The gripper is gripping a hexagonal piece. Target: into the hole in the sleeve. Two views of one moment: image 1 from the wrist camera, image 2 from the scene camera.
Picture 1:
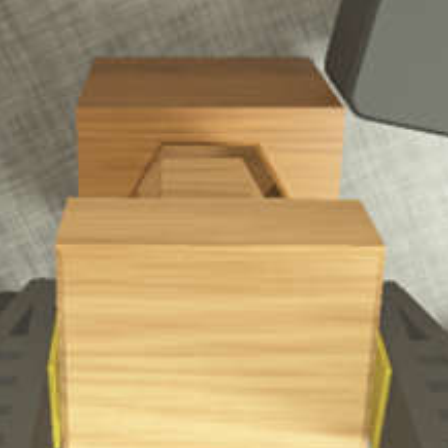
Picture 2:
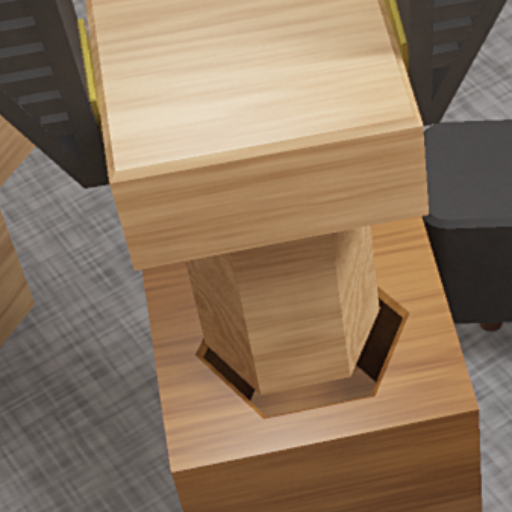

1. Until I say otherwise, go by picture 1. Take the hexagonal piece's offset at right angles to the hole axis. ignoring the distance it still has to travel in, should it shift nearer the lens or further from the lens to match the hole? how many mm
further from the lens, 0.6 mm
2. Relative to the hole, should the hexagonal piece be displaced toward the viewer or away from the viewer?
Away from the viewer
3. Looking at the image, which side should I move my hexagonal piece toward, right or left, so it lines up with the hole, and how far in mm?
Right, 1.4 mm
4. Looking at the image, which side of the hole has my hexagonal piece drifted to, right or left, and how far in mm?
Left, 1.4 mm
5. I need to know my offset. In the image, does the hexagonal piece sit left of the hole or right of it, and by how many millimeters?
Left of it, 1.4 mm
